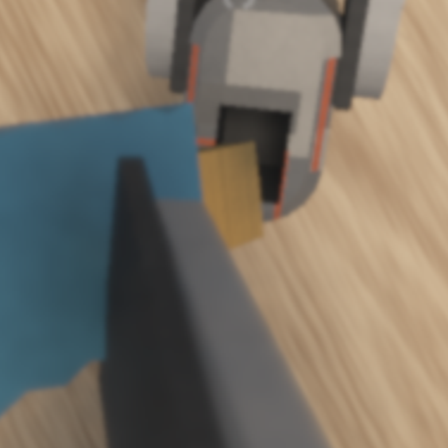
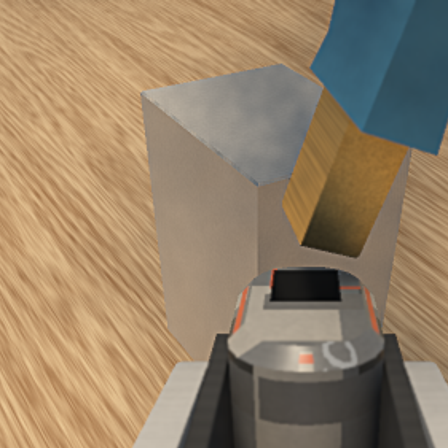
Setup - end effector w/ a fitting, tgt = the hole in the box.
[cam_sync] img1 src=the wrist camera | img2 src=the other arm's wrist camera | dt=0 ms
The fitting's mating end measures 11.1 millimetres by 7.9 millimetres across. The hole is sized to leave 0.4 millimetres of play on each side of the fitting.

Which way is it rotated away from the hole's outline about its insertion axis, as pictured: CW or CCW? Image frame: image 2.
CCW
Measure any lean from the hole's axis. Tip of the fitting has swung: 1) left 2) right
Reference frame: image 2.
1
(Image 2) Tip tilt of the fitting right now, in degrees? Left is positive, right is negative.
+20.5°
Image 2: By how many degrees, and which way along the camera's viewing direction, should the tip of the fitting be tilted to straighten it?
7.7° toward the camera
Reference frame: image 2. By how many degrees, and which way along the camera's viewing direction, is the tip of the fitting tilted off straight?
7.7° away from the camera
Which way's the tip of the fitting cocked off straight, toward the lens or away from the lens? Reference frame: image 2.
Away
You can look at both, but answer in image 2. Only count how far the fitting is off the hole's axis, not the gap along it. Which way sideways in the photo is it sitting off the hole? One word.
right
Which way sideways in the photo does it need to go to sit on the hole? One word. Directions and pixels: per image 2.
left
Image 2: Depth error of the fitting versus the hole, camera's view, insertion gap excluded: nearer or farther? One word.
farther
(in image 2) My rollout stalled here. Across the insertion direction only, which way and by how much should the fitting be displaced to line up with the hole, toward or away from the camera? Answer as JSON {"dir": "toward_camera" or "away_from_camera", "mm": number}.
{"dir": "toward_camera", "mm": 2.9}
